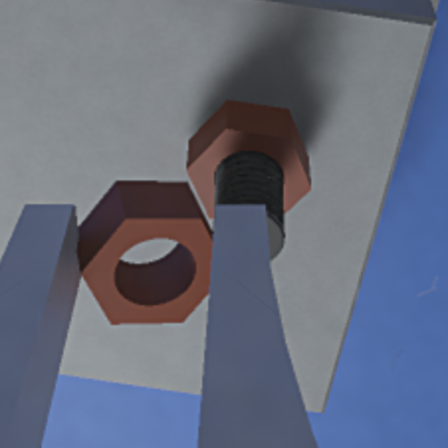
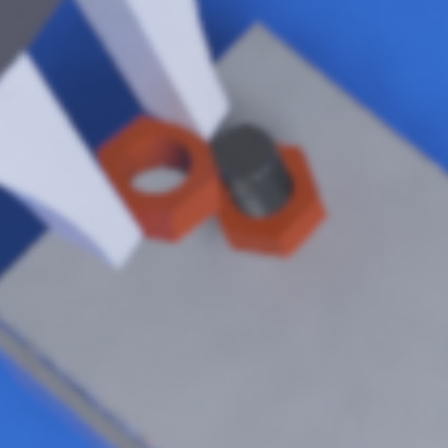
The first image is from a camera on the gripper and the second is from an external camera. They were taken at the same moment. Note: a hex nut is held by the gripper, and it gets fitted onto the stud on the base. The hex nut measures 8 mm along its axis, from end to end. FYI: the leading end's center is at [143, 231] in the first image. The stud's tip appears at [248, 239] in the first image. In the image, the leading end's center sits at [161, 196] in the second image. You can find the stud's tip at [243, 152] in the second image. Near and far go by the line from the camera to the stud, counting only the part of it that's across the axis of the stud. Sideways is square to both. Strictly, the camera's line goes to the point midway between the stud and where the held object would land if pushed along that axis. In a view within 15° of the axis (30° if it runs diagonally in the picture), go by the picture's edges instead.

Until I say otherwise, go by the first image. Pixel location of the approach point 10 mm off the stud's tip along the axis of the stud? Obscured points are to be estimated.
[248, 289]

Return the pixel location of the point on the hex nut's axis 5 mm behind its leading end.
[150, 255]

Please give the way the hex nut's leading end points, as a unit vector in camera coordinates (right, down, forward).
[-0.19, -0.46, 0.87]

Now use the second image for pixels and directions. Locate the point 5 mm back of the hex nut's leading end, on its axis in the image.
[158, 177]

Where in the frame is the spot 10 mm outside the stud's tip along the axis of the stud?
[230, 125]

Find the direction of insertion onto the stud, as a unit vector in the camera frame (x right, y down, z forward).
[0.02, 0.36, 0.93]

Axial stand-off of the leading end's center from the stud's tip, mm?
4.6 mm

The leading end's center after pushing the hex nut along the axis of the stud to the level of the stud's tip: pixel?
[167, 208]

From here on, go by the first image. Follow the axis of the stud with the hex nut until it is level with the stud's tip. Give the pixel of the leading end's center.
[146, 210]

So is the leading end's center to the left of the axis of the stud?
Yes

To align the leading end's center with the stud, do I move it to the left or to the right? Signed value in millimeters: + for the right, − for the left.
13.9

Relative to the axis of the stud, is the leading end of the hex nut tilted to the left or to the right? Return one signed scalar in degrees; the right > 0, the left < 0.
-14

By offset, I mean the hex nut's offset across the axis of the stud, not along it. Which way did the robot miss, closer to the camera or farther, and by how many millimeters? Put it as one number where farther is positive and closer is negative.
-3.7 mm

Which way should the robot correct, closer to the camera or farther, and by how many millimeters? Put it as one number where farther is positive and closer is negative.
+3.7 mm

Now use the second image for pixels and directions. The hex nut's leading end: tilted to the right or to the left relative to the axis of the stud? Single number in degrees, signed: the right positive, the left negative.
-12

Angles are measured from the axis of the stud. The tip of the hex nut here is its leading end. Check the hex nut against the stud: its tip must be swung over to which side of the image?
Right

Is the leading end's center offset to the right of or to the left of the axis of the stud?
Left

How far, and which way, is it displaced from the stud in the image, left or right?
14.1 mm left
